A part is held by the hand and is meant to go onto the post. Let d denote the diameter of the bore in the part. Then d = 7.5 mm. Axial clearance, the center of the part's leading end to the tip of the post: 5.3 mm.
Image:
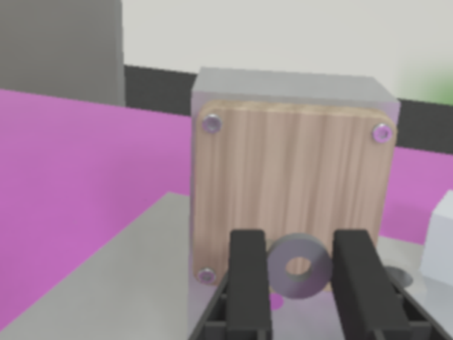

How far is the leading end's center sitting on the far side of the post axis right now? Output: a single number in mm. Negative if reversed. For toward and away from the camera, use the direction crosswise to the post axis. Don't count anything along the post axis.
-16.2
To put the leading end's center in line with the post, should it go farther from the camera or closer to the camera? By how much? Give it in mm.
Farther, 16.2 mm
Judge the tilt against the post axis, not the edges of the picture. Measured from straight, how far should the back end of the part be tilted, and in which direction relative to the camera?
5°, away from the camera
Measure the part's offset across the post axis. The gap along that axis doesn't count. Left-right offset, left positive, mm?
-8.1 mm
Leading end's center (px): [297, 262]
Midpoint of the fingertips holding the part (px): [297, 257]
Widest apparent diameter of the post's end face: 20 px
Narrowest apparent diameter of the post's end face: 17 px
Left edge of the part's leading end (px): [264, 266]
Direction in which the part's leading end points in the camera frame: [-0.02, -0.30, 0.96]
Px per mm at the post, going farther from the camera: 2.7
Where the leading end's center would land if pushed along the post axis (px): [295, 252]
